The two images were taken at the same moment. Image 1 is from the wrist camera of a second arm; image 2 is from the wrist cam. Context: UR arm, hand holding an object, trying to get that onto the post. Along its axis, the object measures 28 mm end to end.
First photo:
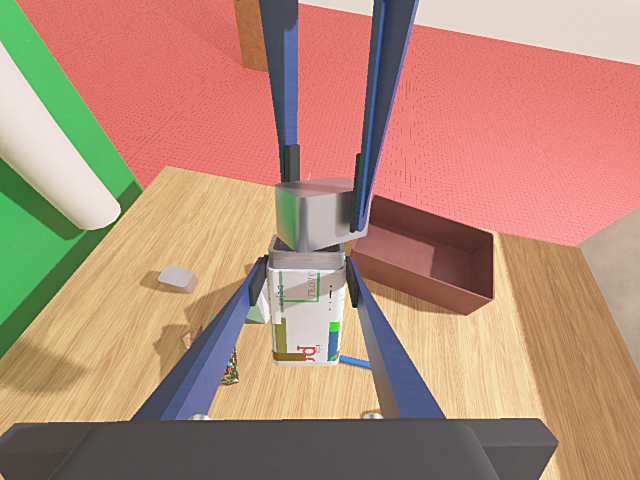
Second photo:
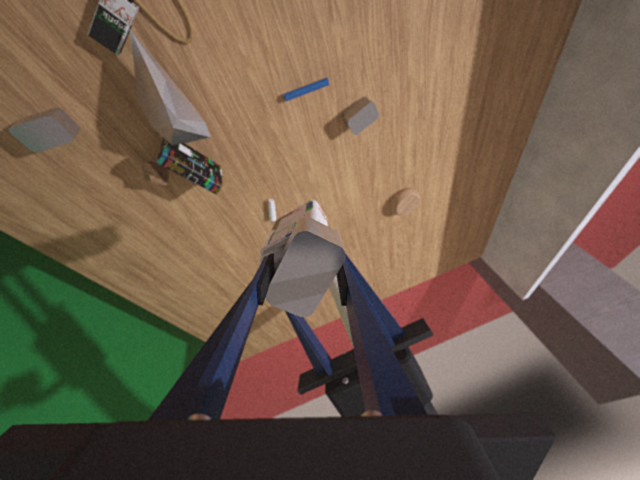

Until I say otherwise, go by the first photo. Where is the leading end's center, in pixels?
(323, 233)
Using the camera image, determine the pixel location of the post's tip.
(307, 242)
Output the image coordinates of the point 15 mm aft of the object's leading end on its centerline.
(324, 208)
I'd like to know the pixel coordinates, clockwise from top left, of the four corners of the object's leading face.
(272, 233), (340, 218), (371, 234), (298, 255)
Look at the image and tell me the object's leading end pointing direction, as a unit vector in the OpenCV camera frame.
[-0.04, 0.89, 0.45]
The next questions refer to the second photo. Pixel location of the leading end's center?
(306, 256)
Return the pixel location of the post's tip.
(294, 258)
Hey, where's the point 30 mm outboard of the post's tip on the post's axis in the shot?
(290, 280)
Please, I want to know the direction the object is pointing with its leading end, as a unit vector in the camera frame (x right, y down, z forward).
[-0.05, -0.36, 0.93]
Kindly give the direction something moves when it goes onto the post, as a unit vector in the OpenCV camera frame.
[-0.05, -0.36, 0.93]
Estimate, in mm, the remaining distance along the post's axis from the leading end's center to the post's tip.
6 mm
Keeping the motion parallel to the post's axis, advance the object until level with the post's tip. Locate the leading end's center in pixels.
(306, 252)
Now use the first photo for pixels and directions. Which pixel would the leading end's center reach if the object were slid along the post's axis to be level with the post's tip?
(322, 243)
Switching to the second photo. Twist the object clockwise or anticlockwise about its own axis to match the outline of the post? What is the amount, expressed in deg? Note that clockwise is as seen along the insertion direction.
33° clockwise
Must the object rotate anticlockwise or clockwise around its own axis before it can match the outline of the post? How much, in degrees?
33° clockwise
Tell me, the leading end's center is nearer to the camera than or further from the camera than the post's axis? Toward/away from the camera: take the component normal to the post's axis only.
nearer
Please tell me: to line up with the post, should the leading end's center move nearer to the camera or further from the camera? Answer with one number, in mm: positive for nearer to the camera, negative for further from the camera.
-5
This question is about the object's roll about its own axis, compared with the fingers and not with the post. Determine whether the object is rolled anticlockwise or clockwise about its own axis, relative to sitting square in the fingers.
clockwise
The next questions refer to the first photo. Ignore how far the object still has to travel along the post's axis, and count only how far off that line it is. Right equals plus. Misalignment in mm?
9 mm
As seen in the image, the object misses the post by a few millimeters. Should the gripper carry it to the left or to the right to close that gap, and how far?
To the left, 9 mm
